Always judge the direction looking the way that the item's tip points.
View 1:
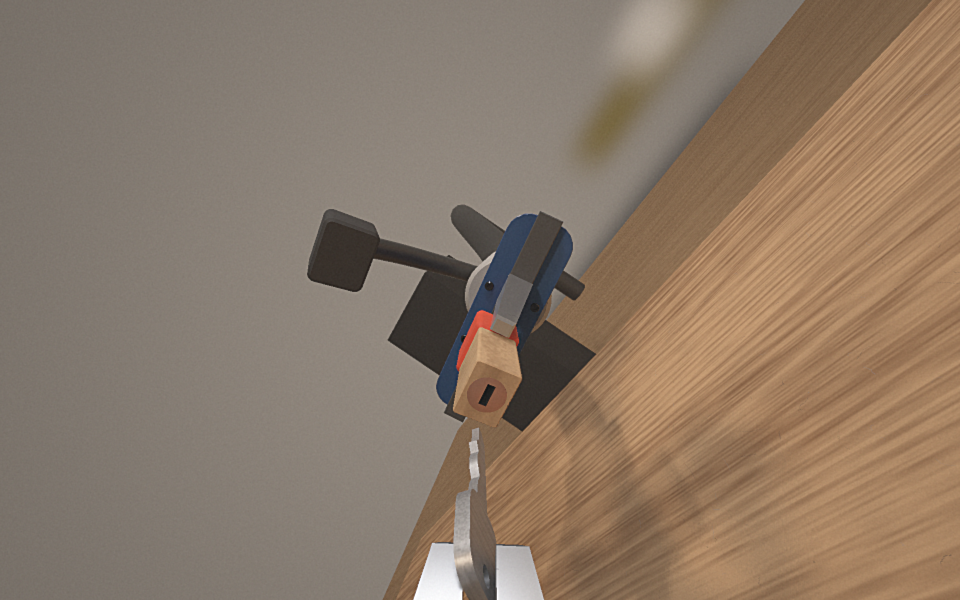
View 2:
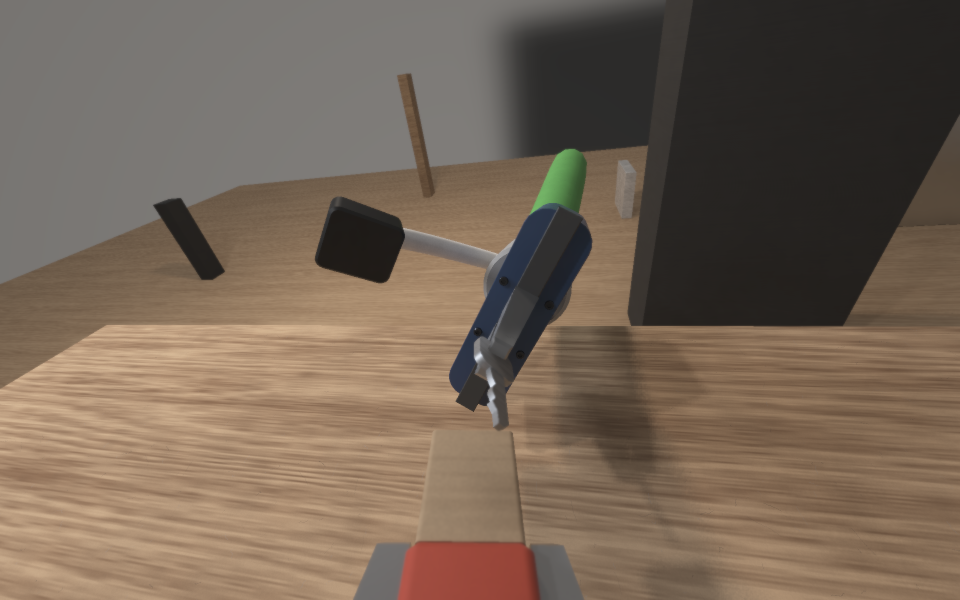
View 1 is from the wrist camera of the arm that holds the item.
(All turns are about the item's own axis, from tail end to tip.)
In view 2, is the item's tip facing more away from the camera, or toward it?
Toward
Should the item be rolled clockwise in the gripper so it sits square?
Yes
